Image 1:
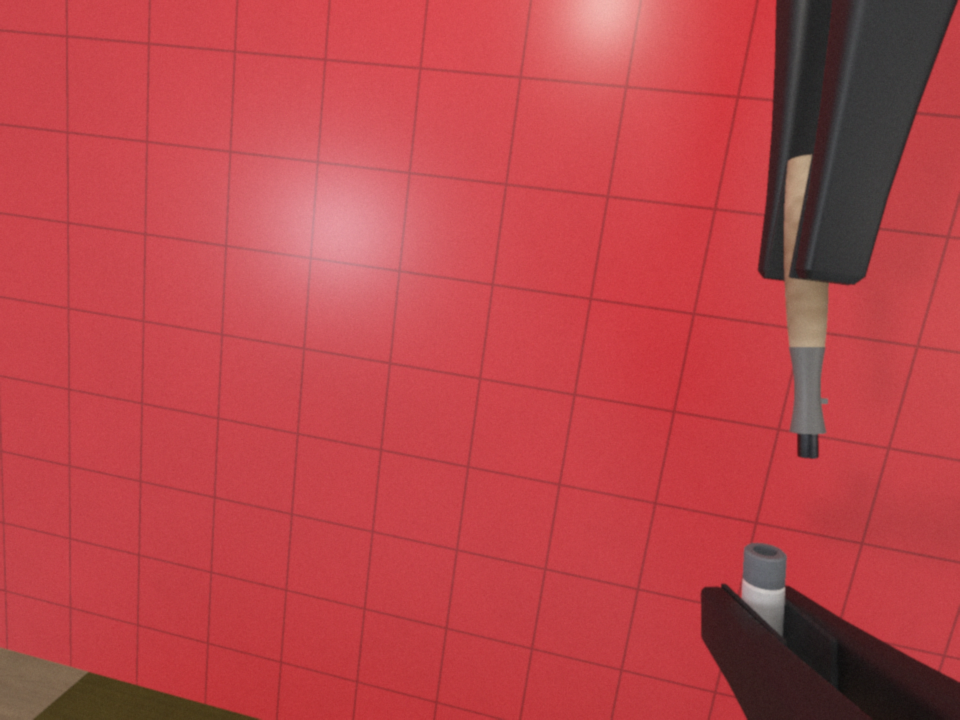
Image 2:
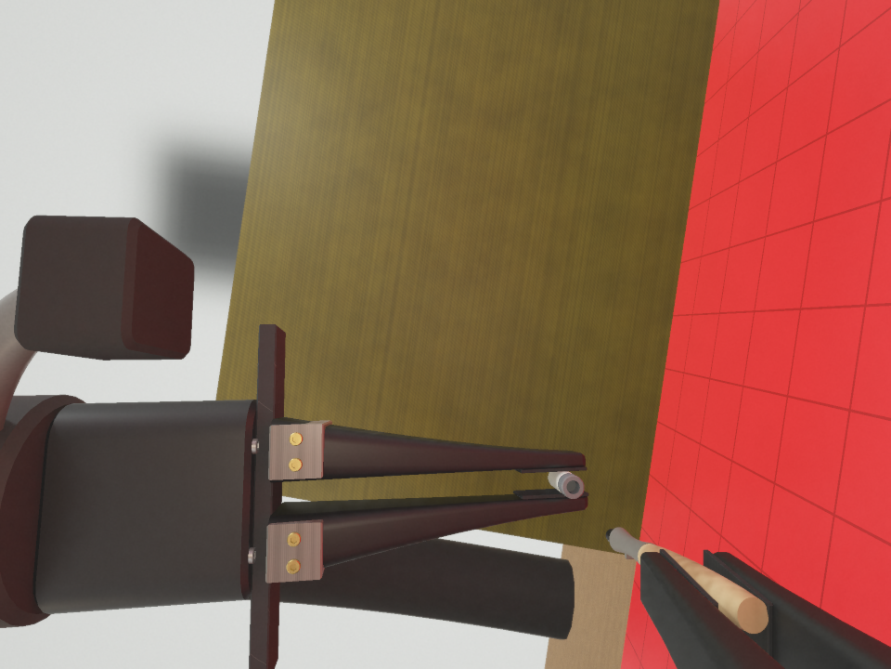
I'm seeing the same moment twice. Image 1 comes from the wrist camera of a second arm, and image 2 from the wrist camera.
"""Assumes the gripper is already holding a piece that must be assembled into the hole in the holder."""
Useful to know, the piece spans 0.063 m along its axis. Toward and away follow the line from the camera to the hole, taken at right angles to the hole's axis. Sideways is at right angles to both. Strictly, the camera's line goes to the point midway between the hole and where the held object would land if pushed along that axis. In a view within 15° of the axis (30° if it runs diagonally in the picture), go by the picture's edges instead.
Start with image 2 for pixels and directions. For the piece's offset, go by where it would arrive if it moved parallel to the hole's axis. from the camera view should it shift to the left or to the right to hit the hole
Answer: to the left
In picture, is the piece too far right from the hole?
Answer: Yes
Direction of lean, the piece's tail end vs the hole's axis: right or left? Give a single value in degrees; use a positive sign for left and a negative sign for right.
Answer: -6
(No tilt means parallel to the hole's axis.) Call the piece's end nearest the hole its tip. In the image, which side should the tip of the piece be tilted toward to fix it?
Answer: Right
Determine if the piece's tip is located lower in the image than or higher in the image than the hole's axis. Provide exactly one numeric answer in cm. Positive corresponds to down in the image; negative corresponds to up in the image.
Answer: 1.2
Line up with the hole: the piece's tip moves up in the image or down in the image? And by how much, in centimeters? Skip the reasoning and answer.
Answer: 1.2 cm up
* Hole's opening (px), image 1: [765, 550]
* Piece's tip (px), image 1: [807, 457]
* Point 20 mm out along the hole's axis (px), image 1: [769, 455]
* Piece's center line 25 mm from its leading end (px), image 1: [806, 339]
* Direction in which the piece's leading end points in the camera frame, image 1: [0.01, 1.00, 0.01]
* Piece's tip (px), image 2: [611, 535]
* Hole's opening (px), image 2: [573, 487]
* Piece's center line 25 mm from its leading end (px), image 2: [652, 558]
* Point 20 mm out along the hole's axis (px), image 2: [589, 497]
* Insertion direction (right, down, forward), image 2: [-0.01, 0.15, 0.99]
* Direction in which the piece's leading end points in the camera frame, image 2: [-0.12, 0.15, 0.98]
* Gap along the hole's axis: 1.7 cm
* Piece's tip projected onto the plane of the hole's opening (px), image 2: [595, 522]
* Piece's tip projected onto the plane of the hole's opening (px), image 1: [803, 535]
